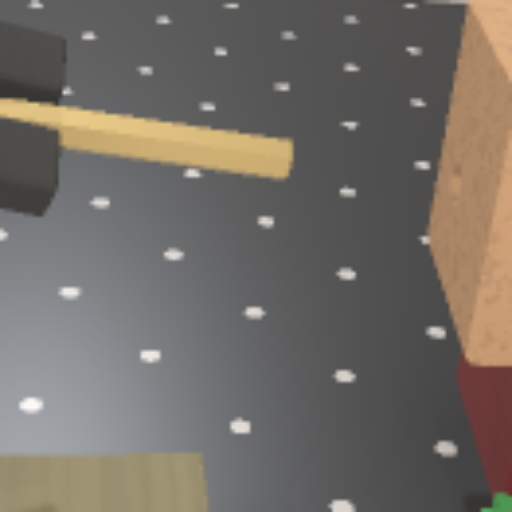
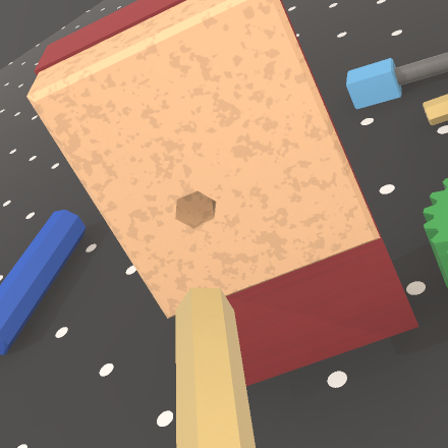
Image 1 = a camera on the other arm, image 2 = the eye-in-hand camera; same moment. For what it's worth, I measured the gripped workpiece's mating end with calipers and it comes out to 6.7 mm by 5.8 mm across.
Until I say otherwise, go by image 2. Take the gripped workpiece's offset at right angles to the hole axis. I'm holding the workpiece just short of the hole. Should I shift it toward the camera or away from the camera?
I should shift it away from the camera.
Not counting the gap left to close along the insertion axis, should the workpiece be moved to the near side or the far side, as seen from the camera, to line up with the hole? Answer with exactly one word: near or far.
far
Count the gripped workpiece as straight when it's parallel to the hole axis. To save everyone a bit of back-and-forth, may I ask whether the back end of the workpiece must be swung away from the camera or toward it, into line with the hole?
Away
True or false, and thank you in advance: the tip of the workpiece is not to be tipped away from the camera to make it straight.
True
